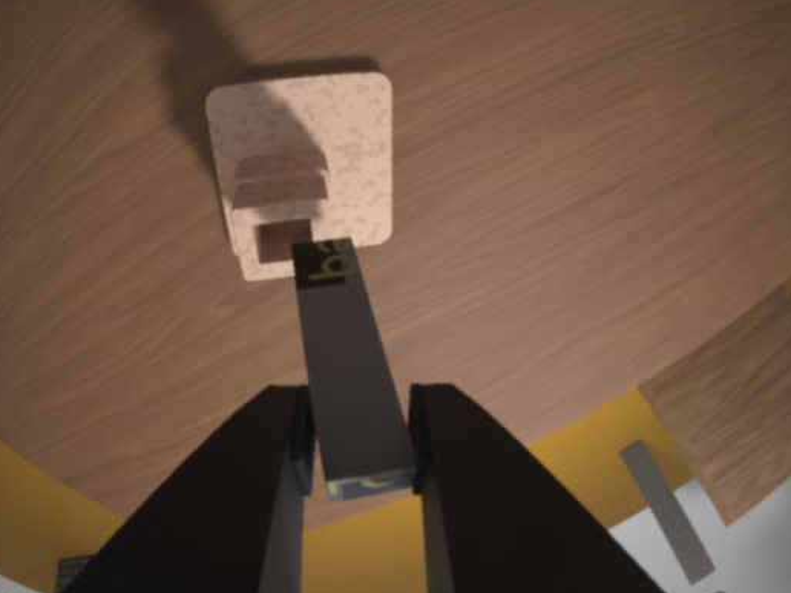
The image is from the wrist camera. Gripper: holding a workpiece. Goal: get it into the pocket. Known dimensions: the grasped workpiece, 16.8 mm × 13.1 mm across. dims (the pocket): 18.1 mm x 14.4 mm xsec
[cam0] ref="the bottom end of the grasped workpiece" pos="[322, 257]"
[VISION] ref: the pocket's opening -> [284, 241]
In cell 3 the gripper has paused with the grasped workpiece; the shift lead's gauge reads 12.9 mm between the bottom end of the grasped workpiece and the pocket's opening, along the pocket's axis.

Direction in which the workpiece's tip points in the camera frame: [-0.22, -0.67, 0.71]
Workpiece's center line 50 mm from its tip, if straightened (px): [343, 395]

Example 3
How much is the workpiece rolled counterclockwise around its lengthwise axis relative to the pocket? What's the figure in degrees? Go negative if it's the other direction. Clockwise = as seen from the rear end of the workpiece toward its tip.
-1

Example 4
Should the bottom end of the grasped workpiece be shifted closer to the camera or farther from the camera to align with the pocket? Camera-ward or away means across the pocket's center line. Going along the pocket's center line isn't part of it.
Farther

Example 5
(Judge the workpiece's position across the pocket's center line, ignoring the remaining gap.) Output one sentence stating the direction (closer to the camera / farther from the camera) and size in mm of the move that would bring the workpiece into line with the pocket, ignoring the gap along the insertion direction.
Move it 1 mm farther from the camera.

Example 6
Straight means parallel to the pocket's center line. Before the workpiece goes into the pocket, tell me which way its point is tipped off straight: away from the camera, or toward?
Toward

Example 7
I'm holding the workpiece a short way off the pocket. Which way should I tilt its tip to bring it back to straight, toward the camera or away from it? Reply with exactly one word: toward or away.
away
